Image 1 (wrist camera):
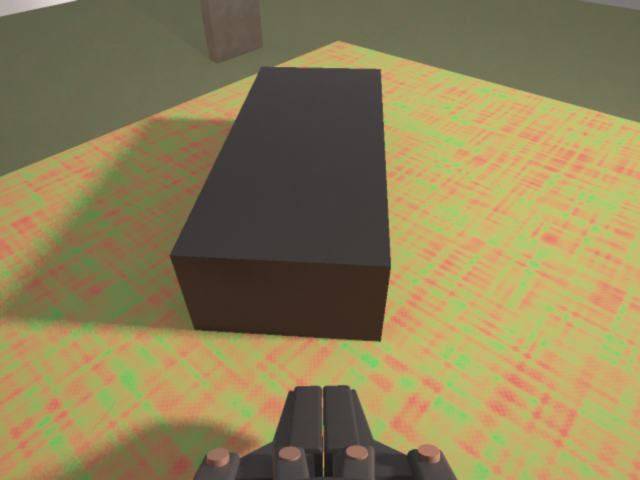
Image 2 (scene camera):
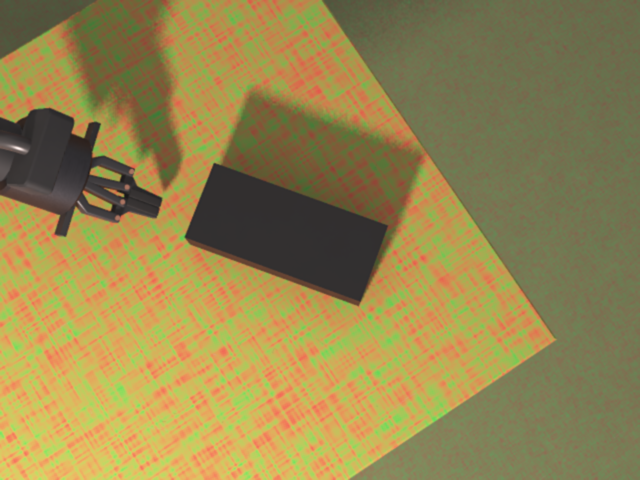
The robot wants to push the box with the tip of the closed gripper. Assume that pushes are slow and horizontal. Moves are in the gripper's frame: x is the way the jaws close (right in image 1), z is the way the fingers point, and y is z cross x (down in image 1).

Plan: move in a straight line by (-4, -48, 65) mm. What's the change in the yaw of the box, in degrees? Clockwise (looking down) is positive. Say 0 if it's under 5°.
0
